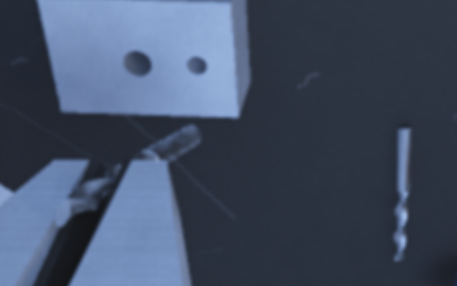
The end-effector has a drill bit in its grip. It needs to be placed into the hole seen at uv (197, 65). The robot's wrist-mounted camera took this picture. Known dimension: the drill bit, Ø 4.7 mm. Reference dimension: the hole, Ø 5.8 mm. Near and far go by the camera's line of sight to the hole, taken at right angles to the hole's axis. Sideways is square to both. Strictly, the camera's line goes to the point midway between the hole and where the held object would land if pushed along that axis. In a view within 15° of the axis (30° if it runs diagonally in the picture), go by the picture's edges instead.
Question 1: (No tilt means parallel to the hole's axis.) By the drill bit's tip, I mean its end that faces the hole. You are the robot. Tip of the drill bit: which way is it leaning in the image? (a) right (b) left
a

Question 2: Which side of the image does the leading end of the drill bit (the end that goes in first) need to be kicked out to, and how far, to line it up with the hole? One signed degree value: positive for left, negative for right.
13.8°

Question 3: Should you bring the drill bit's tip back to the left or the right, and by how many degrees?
The left, 13.8°

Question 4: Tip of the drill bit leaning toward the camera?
No

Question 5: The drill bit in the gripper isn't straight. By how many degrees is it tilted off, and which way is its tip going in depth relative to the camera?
15.5°, tip away from the camera

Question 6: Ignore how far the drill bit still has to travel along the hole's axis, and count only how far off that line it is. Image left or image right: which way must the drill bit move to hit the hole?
Image left

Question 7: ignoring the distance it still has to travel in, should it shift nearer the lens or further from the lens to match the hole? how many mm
further from the lens, 5.3 mm

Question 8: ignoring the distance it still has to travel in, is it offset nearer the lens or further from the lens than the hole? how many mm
nearer the lens, 5.3 mm
